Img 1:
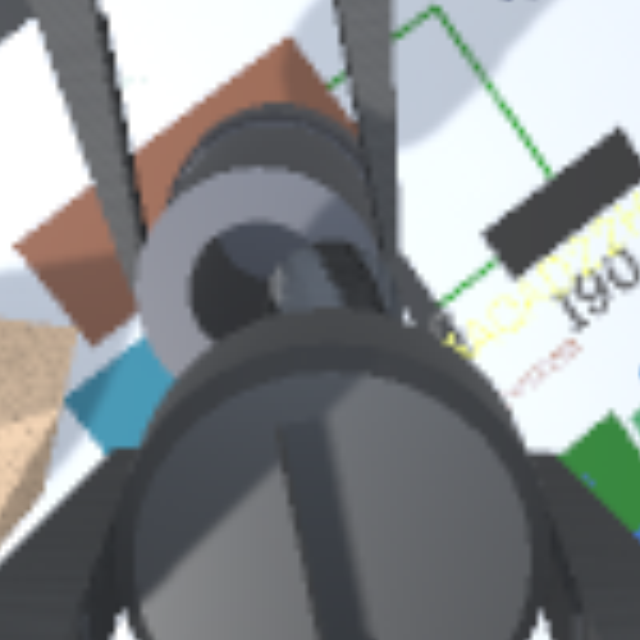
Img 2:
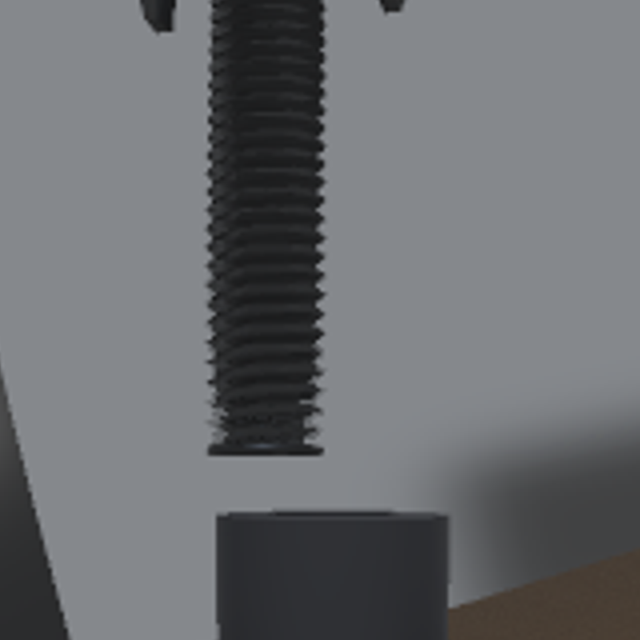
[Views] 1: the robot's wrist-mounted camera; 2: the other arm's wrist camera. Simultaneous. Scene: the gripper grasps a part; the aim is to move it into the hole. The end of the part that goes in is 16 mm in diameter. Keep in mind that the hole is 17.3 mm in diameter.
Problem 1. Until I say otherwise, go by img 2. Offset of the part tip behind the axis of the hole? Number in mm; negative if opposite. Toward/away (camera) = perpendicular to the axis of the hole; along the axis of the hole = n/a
1.9

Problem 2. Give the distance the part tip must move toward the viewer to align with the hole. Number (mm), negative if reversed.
1.9

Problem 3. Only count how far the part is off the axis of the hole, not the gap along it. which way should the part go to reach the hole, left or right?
right

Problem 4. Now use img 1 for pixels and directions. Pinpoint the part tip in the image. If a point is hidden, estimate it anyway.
(332, 303)

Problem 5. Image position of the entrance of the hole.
(259, 291)

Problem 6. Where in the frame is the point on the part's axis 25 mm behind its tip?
(332, 350)

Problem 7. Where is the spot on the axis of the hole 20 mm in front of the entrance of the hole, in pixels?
(251, 325)

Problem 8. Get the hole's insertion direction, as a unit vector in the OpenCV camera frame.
[0.00, -0.26, 0.96]

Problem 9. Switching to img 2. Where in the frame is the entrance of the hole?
(332, 514)

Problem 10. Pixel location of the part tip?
(265, 455)

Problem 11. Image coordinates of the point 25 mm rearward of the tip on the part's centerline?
(265, 268)

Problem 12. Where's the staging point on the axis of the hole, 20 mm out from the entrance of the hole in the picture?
(332, 360)

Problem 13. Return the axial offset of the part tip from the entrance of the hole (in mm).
7.6

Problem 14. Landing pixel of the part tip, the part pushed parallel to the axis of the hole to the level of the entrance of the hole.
(265, 513)

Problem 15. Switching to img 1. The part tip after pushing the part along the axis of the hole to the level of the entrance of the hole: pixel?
(332, 291)
